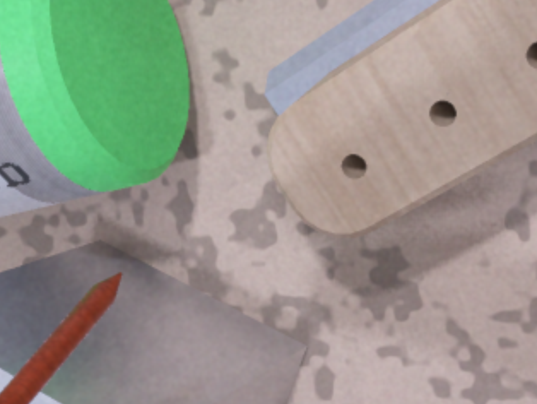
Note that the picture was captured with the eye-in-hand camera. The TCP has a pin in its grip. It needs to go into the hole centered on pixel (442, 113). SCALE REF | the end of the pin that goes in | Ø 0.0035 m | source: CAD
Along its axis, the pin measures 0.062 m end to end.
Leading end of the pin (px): (120, 273)
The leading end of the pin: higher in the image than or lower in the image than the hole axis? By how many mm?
Lower, 13.8 mm
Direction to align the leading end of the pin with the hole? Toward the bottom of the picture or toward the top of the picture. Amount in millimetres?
Up, 13.8 mm
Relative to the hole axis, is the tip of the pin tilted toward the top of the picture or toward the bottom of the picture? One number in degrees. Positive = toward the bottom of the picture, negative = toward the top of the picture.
-10
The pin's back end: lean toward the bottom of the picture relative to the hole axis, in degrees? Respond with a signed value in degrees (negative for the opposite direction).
10
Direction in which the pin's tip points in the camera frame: [0.40, -0.55, 0.73]
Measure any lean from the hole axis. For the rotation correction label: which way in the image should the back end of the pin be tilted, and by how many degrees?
Right, 2°
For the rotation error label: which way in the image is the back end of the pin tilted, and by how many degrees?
Left, 2°
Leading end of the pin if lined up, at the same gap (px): (369, 207)
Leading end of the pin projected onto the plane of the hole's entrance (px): (230, 176)
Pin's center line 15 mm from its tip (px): (66, 337)
